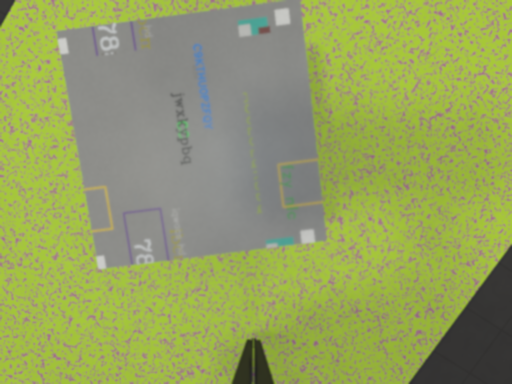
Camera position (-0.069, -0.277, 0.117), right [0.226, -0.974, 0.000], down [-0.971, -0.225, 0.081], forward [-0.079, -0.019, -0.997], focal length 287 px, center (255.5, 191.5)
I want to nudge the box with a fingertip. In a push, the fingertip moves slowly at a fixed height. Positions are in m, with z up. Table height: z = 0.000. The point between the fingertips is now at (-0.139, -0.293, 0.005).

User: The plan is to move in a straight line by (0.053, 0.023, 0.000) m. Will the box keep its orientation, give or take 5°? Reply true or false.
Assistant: true
